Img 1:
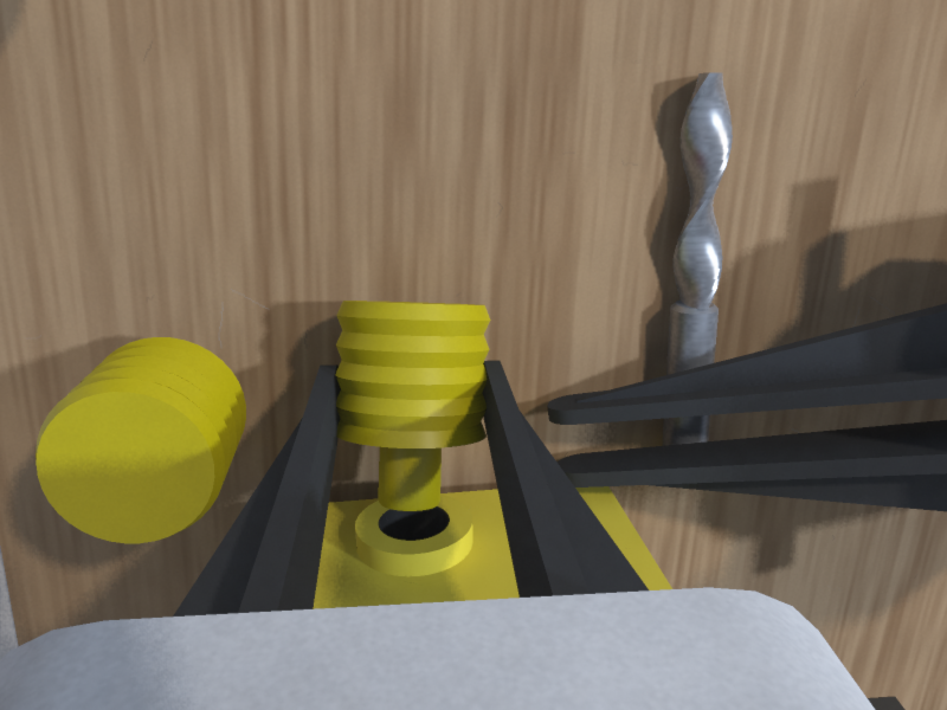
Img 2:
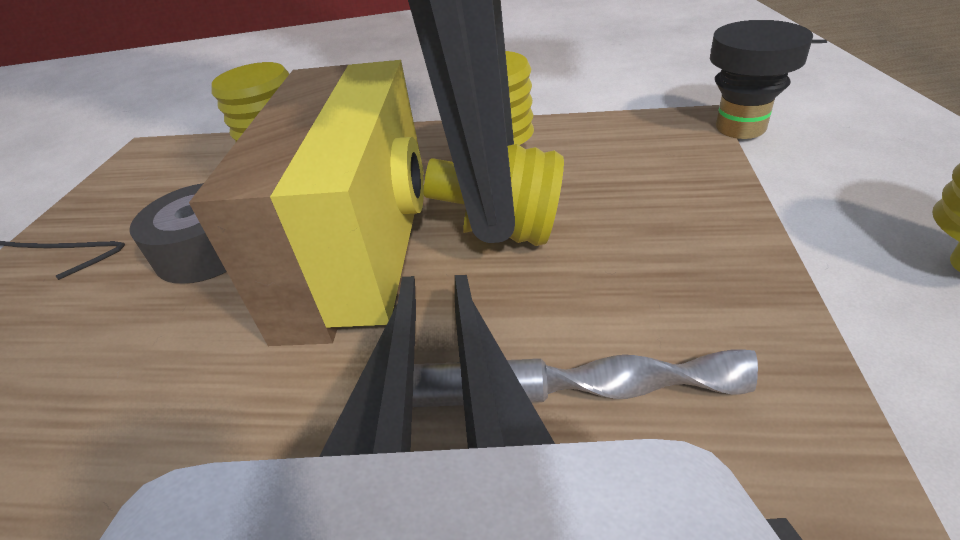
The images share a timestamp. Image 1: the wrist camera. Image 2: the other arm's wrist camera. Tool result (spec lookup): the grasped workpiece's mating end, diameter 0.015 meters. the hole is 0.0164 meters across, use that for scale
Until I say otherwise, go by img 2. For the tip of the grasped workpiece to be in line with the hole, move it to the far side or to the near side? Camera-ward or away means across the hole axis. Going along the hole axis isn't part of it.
Near side

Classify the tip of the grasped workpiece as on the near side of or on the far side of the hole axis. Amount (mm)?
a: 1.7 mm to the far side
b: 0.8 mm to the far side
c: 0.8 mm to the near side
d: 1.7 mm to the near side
a

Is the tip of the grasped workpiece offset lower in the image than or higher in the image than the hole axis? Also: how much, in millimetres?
Lower, 1.2 mm

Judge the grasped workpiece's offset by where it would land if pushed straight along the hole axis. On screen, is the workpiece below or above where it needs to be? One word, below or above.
below

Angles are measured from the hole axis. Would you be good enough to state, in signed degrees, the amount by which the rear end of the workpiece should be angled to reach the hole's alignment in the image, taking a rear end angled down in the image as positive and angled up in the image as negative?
-14°

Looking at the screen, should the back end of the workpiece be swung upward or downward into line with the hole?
upward

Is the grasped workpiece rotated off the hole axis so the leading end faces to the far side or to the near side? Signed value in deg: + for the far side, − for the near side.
-3
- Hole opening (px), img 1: (414, 520)
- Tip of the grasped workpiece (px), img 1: (409, 502)
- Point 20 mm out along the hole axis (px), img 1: (410, 445)
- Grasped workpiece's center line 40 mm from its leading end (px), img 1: (413, 337)
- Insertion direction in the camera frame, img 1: [0.02, 0.95, 0.32]
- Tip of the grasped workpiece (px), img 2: (427, 177)
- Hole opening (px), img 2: (415, 175)
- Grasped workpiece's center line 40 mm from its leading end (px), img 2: (531, 196)
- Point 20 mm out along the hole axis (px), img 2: (468, 171)
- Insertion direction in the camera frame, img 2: [-0.99, 0.05, 0.10]
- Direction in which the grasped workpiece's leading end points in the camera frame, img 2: [-0.98, -0.18, 0.00]
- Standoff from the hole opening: 4.0 mm
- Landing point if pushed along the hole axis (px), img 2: (417, 178)
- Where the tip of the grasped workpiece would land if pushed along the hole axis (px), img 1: (410, 517)

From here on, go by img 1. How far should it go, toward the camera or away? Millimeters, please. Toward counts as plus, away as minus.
+1.9 mm
